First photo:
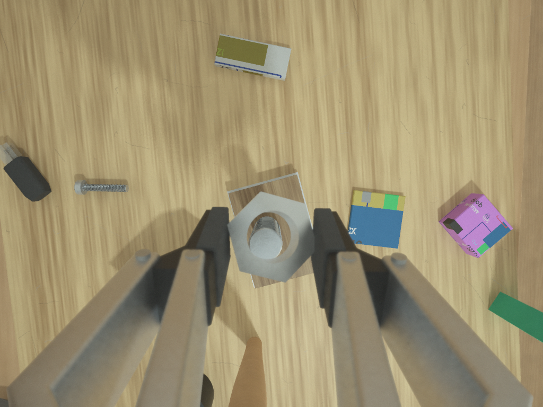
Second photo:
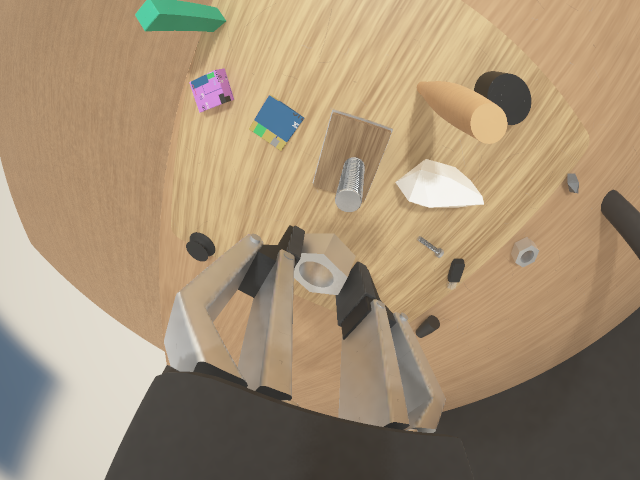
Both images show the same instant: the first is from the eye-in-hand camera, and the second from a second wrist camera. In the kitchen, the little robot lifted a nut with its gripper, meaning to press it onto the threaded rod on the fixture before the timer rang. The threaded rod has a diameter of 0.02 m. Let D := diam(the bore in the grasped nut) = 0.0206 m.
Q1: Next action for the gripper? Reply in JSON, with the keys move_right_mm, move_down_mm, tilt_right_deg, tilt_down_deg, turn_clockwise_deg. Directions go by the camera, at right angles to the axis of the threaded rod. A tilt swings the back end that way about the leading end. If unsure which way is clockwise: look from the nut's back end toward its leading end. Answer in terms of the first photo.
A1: {"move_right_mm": -1.9, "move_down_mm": 12.9, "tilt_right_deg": -8, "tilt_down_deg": 7, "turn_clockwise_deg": 0}
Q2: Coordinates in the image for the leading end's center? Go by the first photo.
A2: [267, 235]
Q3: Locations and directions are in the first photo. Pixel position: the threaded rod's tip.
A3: [265, 244]
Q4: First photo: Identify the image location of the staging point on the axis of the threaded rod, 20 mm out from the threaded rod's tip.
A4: [264, 252]
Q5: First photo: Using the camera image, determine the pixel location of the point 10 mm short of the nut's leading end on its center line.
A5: [270, 236]
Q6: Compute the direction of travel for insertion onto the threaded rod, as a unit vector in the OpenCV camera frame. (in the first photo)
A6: [0.01, -0.07, 1.00]
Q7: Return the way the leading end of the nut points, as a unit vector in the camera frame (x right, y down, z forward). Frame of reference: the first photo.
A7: [-0.13, 0.06, 0.99]
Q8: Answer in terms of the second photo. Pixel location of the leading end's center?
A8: [326, 254]
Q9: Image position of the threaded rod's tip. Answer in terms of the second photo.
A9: [348, 201]
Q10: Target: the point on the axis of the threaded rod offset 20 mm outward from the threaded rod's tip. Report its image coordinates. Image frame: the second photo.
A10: [345, 216]
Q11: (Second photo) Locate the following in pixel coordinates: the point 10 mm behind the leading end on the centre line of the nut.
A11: [320, 266]
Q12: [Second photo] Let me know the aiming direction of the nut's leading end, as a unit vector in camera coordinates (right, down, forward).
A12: [0.35, -0.63, 0.70]
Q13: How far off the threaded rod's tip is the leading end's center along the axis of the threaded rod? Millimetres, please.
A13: 46.5 mm
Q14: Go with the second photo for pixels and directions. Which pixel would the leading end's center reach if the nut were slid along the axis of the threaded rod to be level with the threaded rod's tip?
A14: [336, 212]
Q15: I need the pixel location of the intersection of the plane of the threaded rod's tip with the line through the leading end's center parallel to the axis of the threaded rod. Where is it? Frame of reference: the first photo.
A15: [268, 222]
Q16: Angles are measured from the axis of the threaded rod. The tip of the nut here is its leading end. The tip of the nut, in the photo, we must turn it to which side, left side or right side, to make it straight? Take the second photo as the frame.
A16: left
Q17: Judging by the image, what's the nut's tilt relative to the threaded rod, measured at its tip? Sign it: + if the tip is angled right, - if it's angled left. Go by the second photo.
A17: 10°
